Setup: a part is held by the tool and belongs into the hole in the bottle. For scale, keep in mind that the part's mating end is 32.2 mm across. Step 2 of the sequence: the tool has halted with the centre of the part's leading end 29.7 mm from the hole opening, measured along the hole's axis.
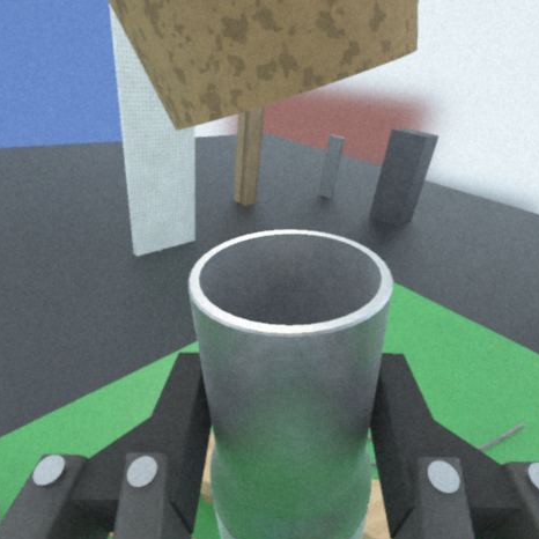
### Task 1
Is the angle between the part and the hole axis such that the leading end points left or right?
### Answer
Right
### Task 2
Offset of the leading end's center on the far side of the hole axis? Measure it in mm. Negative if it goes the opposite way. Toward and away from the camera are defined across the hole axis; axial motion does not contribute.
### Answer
-11.4
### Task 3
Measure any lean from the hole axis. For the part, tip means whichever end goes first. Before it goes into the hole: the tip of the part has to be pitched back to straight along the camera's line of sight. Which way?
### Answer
Away from the lens
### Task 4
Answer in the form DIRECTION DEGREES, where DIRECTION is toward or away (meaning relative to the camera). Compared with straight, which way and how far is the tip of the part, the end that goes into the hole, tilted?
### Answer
toward 2
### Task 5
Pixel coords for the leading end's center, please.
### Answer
(289, 90)
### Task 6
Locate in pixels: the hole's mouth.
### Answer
(289, 269)
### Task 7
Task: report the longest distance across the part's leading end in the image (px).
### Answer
253 px
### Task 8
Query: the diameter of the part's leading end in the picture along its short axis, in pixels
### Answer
11 px
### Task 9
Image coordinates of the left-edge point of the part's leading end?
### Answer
(180, 126)
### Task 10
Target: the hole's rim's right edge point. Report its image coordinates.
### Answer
(379, 269)
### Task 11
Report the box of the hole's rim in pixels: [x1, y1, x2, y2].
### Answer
[199, 233, 381, 325]
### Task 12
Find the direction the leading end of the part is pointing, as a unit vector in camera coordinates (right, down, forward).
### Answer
[0.28, 0.84, 0.46]
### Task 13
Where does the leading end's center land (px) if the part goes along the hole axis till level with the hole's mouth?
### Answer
(290, 306)
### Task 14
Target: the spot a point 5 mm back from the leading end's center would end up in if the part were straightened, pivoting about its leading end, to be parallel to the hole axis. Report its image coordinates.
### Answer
(289, 37)
